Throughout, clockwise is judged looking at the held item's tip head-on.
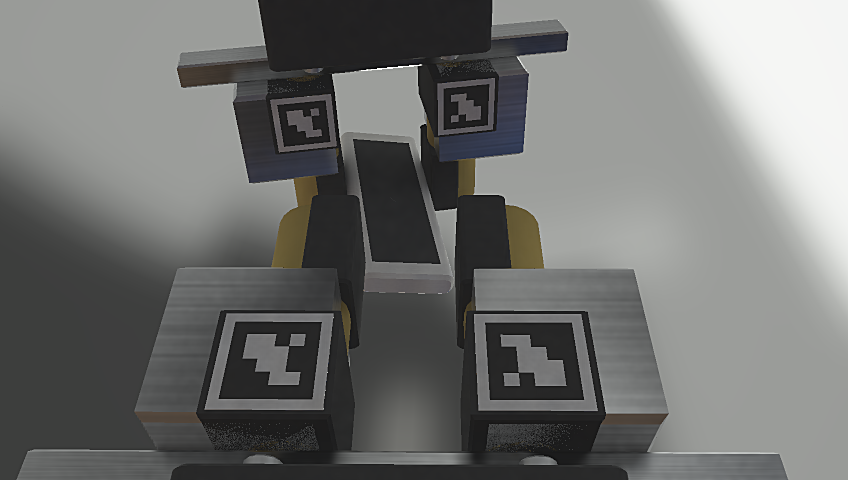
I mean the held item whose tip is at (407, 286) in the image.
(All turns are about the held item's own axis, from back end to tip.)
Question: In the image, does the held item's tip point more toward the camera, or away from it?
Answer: Toward
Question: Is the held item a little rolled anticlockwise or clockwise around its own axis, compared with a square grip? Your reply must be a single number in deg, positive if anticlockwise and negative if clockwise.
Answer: -12
